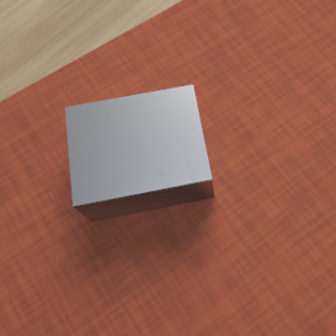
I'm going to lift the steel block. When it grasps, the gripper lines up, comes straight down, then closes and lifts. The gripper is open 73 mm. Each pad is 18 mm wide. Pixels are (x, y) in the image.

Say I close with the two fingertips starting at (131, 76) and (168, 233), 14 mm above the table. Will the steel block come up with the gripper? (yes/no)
yes
